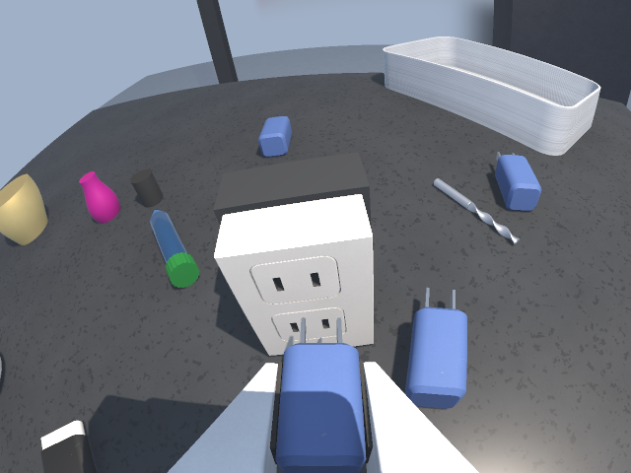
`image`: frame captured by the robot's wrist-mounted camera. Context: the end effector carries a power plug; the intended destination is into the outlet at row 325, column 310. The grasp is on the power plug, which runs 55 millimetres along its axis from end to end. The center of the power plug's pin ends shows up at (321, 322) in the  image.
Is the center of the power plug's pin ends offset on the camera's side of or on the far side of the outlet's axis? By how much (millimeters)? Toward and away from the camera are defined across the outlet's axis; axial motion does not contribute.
Camera's side, 13 mm
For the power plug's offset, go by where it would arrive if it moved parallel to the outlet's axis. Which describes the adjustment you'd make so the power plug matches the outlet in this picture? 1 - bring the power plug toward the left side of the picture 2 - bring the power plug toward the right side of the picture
1
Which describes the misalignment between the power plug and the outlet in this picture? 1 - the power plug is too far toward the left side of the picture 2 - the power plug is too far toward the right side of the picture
2
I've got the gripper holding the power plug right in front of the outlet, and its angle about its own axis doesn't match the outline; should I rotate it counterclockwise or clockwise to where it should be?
Rotate it 7° counterclockwise.
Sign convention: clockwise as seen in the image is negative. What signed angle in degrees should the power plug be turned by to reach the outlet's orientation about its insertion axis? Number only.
7
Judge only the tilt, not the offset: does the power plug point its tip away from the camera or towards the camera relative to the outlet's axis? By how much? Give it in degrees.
Away, 7°
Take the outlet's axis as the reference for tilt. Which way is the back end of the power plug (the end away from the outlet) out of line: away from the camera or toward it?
Toward it
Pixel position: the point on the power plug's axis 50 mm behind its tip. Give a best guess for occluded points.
(320, 458)
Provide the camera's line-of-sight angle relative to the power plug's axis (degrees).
52°
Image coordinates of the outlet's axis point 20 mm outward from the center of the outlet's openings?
(312, 370)
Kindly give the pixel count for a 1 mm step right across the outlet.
2.5
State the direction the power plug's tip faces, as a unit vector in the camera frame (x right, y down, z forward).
[0.01, -0.60, 0.80]
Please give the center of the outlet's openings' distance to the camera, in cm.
13.7 cm
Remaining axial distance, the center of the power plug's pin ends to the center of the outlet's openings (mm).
7 mm
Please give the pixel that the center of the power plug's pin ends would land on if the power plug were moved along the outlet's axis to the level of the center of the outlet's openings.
(320, 307)
